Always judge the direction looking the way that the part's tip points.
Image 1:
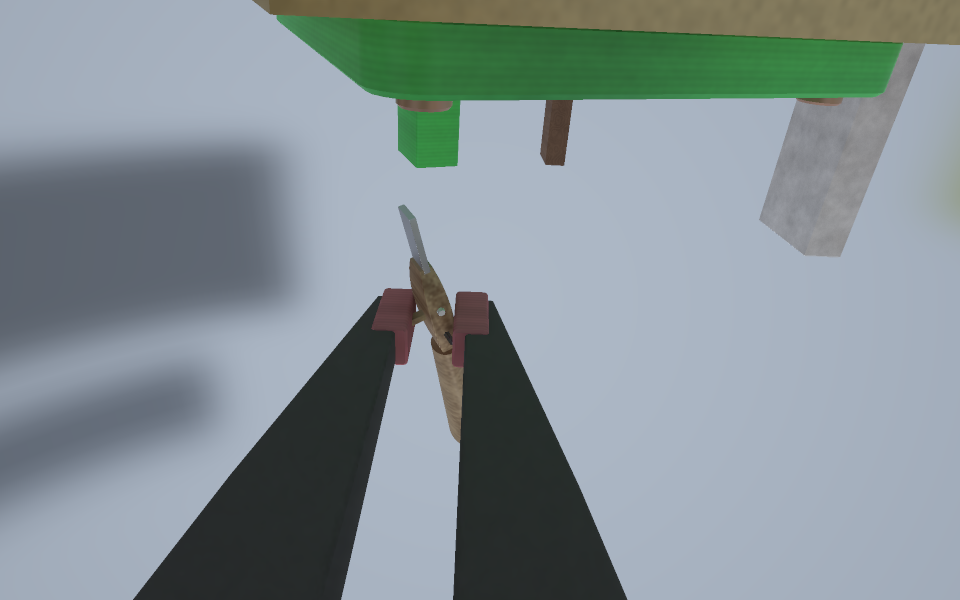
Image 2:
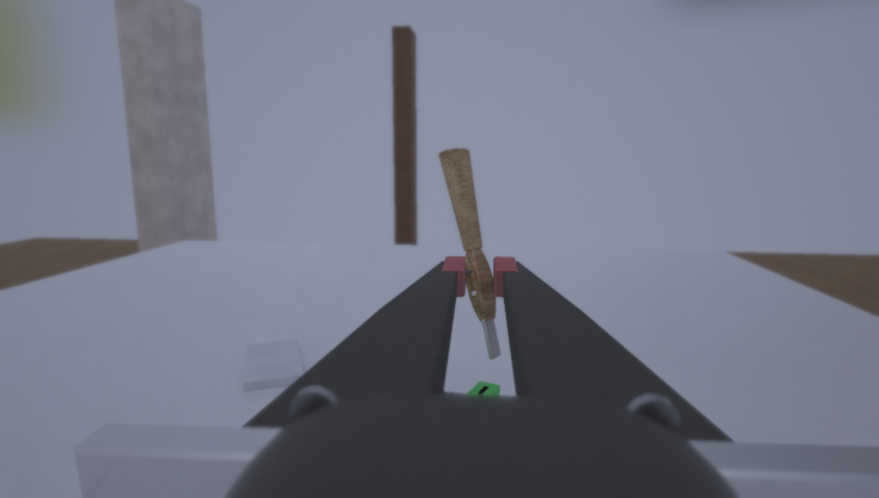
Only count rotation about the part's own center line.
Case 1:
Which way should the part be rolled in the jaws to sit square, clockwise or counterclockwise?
counterclockwise
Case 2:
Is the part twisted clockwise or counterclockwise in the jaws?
clockwise
